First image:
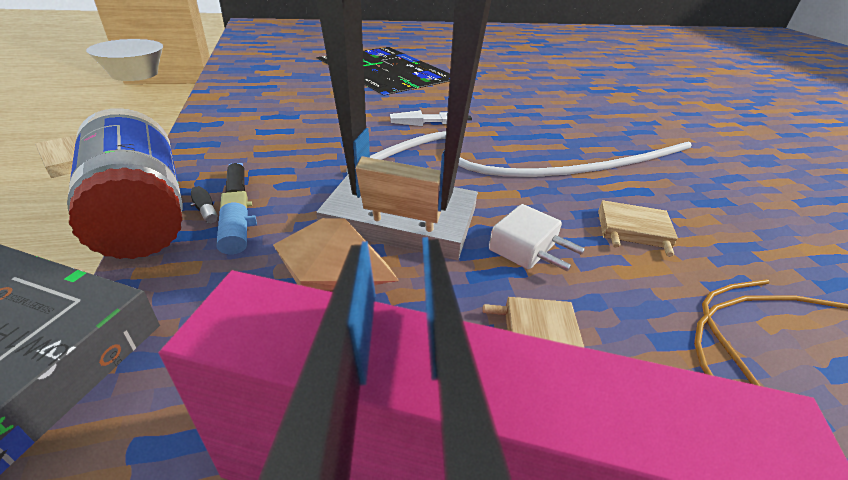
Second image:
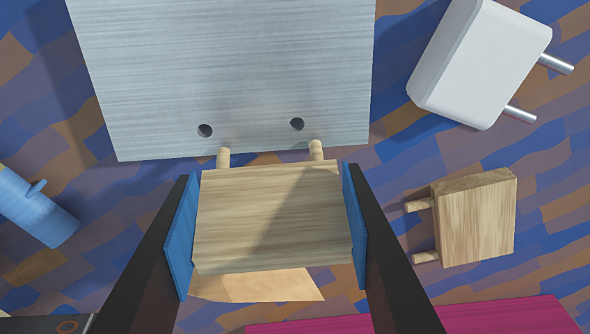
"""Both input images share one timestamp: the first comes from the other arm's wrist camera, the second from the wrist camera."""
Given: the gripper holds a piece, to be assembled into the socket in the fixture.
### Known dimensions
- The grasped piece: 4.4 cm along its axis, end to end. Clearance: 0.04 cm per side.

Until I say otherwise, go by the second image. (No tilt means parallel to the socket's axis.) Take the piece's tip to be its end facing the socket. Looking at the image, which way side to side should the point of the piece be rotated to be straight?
Right
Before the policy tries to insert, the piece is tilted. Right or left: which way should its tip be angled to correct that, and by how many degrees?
Right, 2 degrees
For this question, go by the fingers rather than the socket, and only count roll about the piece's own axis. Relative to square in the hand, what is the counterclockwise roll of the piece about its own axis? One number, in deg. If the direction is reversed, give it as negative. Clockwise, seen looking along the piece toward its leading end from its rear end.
0
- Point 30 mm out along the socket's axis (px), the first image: (398, 173)
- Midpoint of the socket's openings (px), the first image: (397, 219)
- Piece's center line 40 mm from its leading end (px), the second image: (273, 250)
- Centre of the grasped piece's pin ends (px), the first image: (403, 224)
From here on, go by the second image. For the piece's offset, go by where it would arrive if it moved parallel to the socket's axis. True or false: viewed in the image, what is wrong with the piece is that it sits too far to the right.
True
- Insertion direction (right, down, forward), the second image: [-0.06, -0.52, 0.85]
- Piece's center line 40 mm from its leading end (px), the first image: (399, 174)
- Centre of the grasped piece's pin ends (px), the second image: (269, 146)
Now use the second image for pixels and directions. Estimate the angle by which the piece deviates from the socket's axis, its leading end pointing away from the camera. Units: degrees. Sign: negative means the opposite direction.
-16
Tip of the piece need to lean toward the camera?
No
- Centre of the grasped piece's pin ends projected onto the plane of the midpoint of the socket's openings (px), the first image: (403, 227)
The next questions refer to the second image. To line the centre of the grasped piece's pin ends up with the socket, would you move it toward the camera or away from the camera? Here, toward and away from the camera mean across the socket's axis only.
Toward
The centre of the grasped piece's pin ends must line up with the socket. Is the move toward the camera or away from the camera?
Toward
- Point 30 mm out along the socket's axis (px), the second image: (246, 176)
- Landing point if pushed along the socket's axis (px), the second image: (269, 143)
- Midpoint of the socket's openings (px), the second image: (251, 127)
